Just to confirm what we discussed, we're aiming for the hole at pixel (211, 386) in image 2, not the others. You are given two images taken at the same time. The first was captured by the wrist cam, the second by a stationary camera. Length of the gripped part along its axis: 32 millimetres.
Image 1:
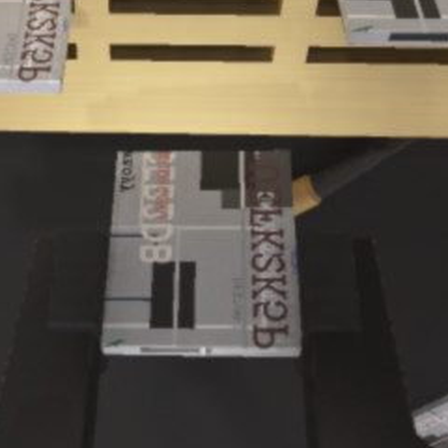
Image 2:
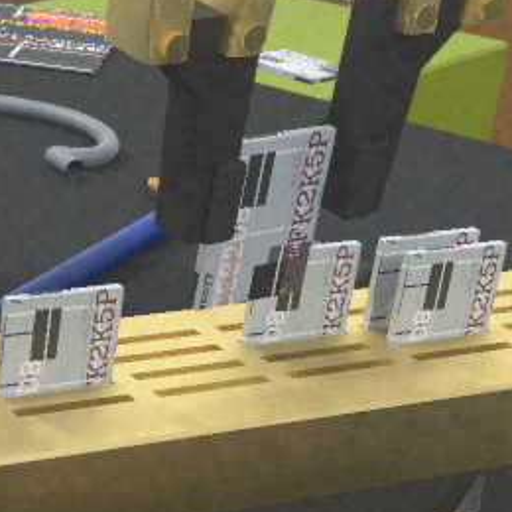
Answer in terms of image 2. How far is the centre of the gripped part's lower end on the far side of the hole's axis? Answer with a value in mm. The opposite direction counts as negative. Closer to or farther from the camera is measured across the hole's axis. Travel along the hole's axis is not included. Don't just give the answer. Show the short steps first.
Image 2: leading end at [245, 299], hole at [211, 386]
Image 1: leading end at [202, 155], hole at [191, 53]
Let g be the gap along the axis, d the offset away from image 2's camera, and s the offset to the right in image 2
s ≈ 3.3 mm
In image 2 it looks 16.6 mm out along the axis: 0.92 g + 0.39 d = 16.6
In image 1 it looks 13.8 mm out along the axis: 0.57 g - 0.6 d + 0.55 s = 13.8
Solving: g = 18.9 mm, d = -2.0 mm
So: -2.0

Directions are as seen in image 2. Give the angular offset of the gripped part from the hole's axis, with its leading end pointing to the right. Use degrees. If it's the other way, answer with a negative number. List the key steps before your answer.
Leading end at [245, 299]
30 mm back along its center line: [276, 145]
If it were straight, that would be at [271, 139]
The difference has a component of 5.5 px to the right
At about 5.88 px/mm, that's 5.5 / 5.88 = 0.9 mm
Its back end leans asin(0.9 / 30) = 2° that way, so its leading end points to the left
So: -2

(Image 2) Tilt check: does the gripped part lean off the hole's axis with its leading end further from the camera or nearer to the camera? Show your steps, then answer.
If it were straight, the gripped part would be seen about 70° from end-on
It's seen about 65° from end-on
Its back end leans 70 - 65 = 5° nearer to the camera, so its leading end points further from the camera
So: Further

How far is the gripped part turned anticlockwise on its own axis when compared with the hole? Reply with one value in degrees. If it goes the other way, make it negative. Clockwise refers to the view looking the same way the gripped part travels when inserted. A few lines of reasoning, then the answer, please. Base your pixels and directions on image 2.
Across its leading end, its midline runs from [191, 309] to [297, 289]
Matched to the hole, that would run from [188, 307] to [299, 290]
So it's rolled about 4° anticlockwise
So: 4

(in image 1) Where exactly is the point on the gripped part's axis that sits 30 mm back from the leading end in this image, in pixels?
[200, 337]

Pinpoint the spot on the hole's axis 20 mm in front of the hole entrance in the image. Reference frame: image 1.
[194, 141]

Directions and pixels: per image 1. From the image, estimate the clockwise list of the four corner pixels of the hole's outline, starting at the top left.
[109, 43], [275, 45], [272, 62], [109, 60]

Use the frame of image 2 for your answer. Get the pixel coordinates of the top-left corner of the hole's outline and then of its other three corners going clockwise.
[151, 390], [262, 375], [271, 381], [159, 397]

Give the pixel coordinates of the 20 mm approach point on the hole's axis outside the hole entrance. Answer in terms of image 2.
[228, 287]

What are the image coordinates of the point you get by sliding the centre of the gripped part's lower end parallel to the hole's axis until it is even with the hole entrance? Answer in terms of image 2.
[229, 392]

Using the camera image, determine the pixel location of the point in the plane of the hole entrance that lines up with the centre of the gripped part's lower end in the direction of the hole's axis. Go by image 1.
[199, 73]
